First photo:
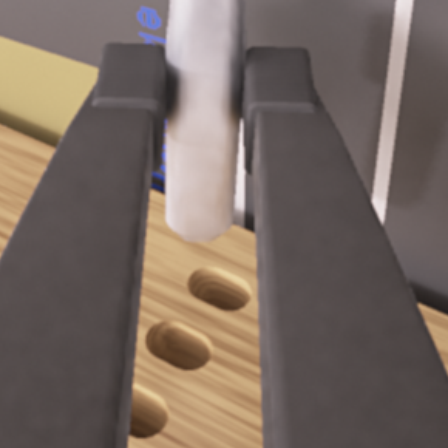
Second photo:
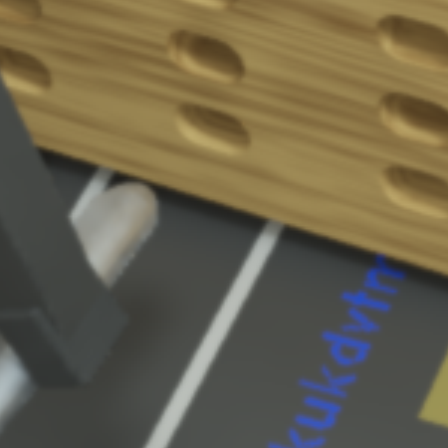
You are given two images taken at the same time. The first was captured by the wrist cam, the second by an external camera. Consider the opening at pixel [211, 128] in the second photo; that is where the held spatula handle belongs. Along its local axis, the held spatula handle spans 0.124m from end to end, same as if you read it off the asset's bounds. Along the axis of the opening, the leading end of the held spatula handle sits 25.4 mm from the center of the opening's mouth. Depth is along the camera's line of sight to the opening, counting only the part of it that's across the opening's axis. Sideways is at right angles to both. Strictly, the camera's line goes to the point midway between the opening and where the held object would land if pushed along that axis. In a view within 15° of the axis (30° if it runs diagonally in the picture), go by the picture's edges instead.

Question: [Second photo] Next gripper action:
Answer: Tilt the held spatula handle's rear end 2° to the right, pivoting on its leading end. Roll it 29° clockwise, as seen from its rear end. Shift the held spatula handle 0.4 cm to the right and 0.8 cm further from the camera. Then guide it straight in.
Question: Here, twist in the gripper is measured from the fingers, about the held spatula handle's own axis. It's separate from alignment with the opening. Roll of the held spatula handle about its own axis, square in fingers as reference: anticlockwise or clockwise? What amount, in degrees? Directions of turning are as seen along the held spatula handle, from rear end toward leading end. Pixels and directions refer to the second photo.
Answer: 0°
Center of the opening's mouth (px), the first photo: (219, 288)
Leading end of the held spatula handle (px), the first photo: (199, 231)
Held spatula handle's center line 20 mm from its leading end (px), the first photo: (202, 153)
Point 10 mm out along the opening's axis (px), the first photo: (220, 256)
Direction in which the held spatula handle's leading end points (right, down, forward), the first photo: [-0.01, 0.76, 0.65]
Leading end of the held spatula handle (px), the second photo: (136, 195)
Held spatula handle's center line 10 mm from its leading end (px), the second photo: (104, 237)
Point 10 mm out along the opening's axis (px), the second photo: (184, 169)
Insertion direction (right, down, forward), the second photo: [0.44, -0.64, 0.63]
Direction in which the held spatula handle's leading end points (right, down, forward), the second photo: [0.47, -0.61, 0.64]
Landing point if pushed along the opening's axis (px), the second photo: (208, 88)
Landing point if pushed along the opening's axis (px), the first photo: (197, 319)
